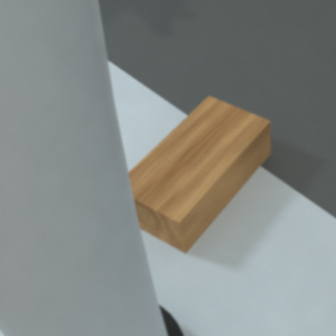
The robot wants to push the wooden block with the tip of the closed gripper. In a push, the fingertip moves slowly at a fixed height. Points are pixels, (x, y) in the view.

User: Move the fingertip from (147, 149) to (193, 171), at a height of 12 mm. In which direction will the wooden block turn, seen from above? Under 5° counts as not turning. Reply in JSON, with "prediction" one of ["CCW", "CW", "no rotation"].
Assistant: {"prediction": "no rotation"}
